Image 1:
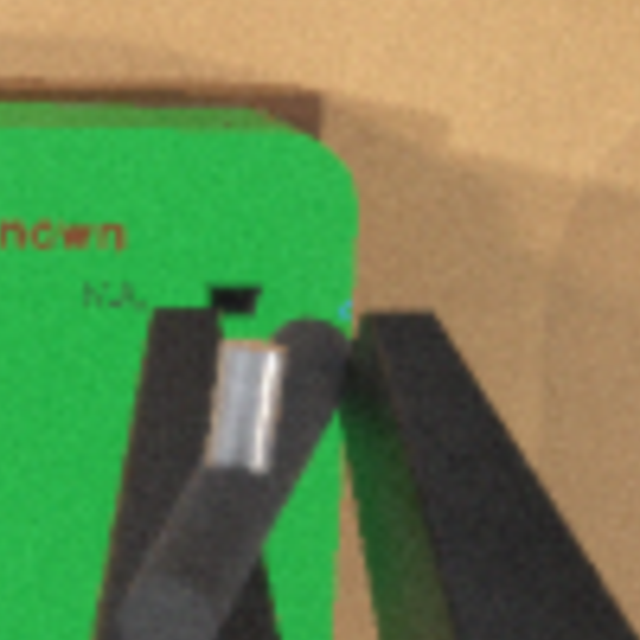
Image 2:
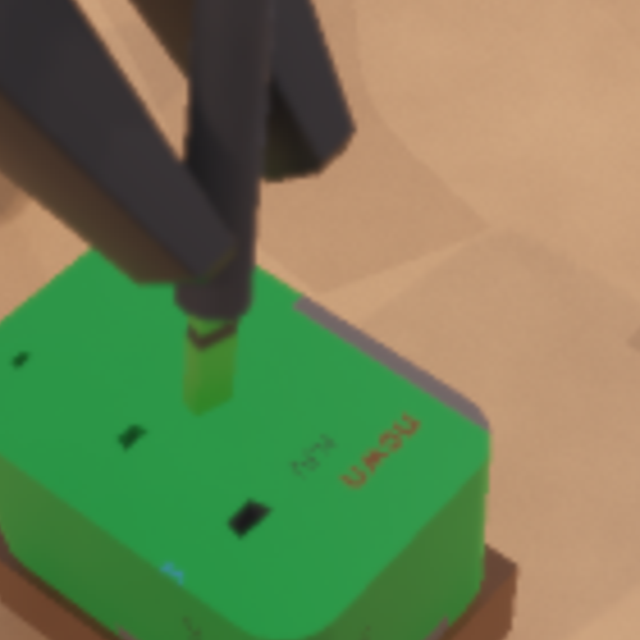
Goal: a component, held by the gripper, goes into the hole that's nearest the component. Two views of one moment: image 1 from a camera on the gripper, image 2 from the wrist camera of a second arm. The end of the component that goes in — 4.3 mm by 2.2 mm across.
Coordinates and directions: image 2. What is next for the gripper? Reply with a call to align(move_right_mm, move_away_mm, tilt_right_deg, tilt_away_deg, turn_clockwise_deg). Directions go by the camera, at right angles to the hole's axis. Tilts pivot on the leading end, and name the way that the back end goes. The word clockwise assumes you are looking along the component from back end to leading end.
align(1.8, 3.6, -12, -9, -5)
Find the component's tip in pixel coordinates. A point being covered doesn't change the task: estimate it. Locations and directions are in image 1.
(324, 335)
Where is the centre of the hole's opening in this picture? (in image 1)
(233, 301)
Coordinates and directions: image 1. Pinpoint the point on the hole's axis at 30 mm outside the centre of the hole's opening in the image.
(287, 373)
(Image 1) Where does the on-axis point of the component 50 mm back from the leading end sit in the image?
(232, 502)
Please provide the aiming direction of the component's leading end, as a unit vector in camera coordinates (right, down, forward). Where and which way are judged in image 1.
[0.31, -0.17, 0.94]
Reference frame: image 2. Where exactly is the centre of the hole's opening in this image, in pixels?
(247, 517)
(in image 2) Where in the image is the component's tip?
(205, 402)
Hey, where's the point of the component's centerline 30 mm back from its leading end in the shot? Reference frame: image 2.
(228, 77)
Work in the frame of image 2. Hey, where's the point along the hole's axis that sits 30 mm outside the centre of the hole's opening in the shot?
(209, 317)
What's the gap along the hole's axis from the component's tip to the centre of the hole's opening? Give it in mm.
23.6 mm
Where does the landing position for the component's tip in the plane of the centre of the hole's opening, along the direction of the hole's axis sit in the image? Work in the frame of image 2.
(236, 549)
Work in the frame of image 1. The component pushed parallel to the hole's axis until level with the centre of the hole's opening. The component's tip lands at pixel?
(276, 283)
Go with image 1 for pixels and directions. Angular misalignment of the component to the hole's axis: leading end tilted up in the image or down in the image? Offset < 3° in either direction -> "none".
none
